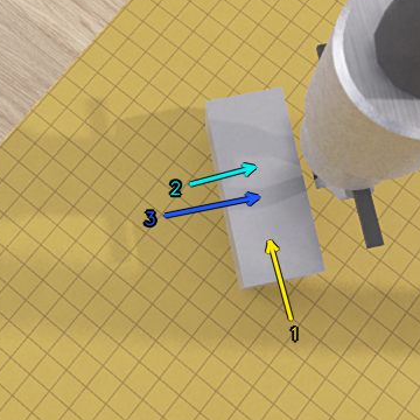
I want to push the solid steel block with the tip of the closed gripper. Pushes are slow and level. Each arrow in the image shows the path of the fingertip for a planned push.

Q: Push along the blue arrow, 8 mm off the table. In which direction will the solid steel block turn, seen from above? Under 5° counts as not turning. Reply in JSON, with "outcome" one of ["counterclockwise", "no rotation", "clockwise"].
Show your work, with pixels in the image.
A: The push goes from [165, 215] to [257, 197].
In the image, it goes mostly right.
The center of mass is at [260, 192]. Projected to the push's height, it's at [257, 198].
The push's line passes through the center of mass.
Pushing right, through the center of mass, slides it with almost no turn.
Answer: {"outcome": "no rotation"}
